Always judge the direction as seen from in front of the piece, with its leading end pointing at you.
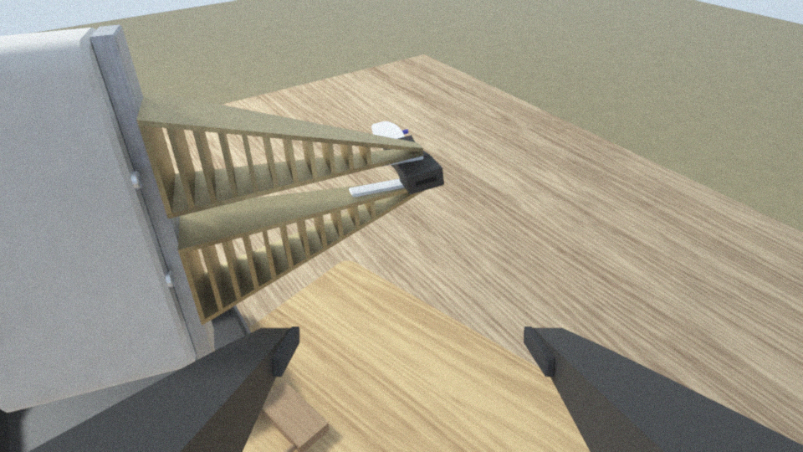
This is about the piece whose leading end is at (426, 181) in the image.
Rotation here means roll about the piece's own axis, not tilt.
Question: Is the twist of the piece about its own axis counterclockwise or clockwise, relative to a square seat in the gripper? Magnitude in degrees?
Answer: counterclockwise, 6°
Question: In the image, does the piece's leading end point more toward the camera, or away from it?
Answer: toward
